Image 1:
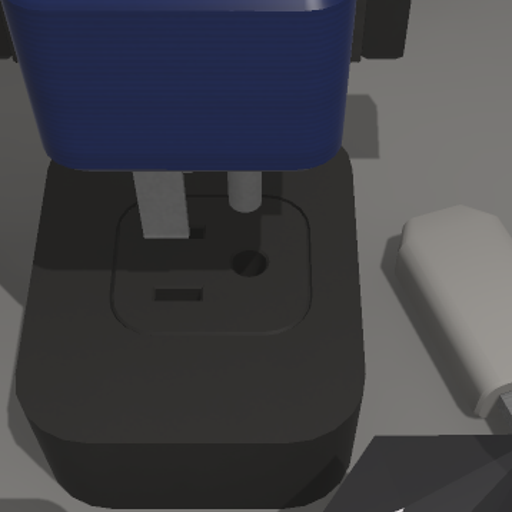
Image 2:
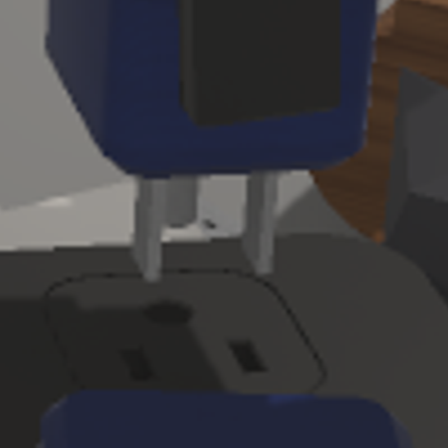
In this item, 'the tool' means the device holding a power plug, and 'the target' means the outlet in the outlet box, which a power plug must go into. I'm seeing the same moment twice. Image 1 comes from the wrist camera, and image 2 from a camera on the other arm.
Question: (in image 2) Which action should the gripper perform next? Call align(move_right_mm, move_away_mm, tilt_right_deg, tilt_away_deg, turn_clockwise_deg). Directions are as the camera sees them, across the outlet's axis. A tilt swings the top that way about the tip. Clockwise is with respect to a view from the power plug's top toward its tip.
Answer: align(-0.1, 0.3, 0, 0, 0)
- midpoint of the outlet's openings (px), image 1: (212, 261)
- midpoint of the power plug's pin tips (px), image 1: (204, 202)
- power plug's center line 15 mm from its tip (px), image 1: (197, 112)
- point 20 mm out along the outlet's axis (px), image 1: (203, 157)
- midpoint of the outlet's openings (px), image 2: (180, 336)
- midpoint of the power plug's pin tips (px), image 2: (188, 244)
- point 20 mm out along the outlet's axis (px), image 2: (192, 179)
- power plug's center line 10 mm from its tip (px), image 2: (194, 165)
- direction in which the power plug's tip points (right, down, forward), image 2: [-0.04, 0.92, 0.40]
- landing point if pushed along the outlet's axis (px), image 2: (181, 337)
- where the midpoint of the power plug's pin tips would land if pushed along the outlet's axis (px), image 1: (209, 261)
